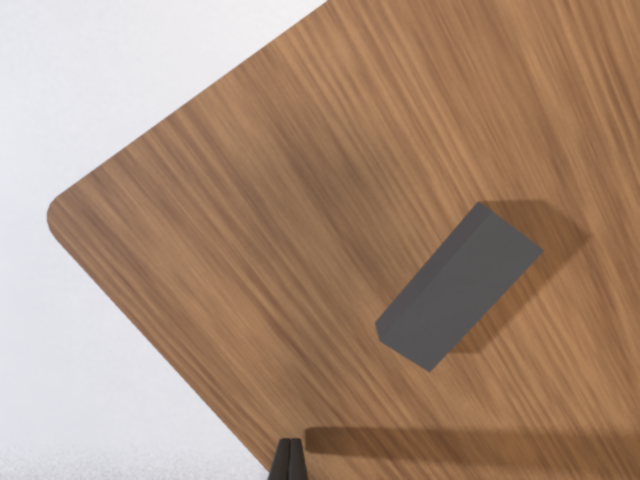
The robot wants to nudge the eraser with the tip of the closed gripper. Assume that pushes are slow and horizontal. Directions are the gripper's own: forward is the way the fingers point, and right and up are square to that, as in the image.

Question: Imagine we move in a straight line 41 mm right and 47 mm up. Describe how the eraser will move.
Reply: It slides along with almost no turn.

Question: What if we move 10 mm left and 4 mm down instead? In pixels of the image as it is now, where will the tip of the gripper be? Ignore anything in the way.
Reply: (264, 458)
